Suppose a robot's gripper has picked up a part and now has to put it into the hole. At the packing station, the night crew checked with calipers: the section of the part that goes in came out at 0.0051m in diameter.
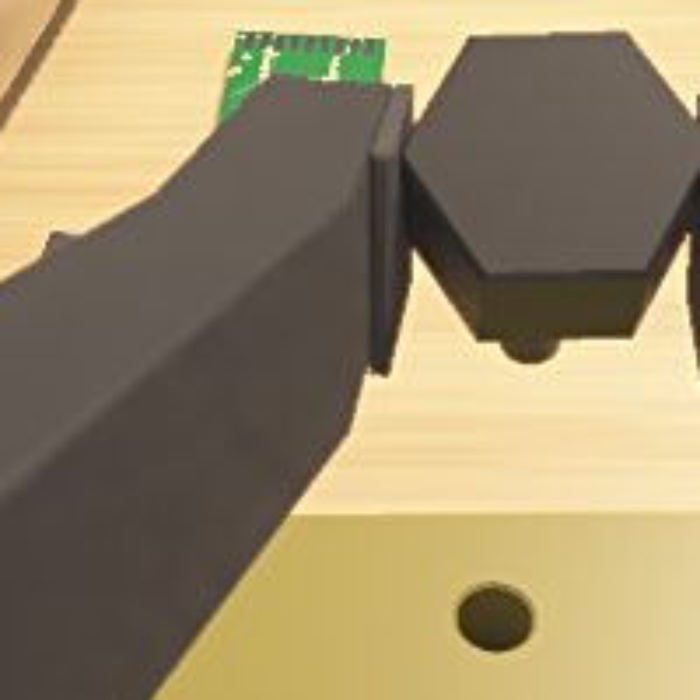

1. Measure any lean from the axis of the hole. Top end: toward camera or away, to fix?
away
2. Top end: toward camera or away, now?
toward
